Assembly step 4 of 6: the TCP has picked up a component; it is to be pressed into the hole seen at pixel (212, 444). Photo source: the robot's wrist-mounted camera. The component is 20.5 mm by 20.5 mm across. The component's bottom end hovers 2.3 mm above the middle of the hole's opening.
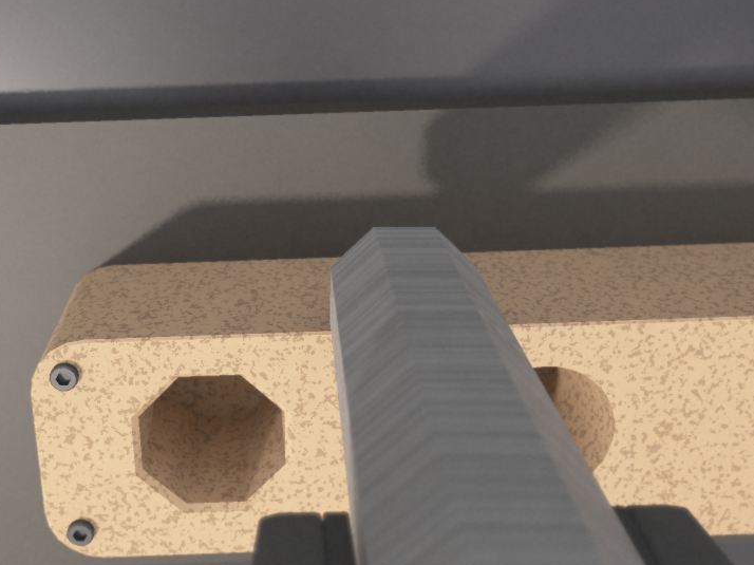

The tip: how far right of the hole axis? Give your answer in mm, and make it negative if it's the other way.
30.8
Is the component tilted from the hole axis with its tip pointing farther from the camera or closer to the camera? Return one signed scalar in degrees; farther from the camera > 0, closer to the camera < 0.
0.4
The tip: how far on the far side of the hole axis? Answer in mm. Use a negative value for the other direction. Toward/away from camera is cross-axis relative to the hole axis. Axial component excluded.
-21.5
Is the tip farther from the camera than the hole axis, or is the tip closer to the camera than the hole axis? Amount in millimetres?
Closer, 21.5 mm
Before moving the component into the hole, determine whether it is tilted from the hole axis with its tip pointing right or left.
Right
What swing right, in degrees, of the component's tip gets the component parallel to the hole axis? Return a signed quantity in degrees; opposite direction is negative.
-2.9
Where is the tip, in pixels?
(402, 294)
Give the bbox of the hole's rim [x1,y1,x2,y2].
[138, 378, 285, 507]
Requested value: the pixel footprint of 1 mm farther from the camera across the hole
5.7
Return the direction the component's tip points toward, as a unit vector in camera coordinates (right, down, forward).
[0.04, -0.28, 0.96]
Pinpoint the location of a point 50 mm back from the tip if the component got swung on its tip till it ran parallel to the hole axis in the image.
(503, 523)
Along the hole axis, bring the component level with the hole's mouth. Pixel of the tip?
(399, 288)
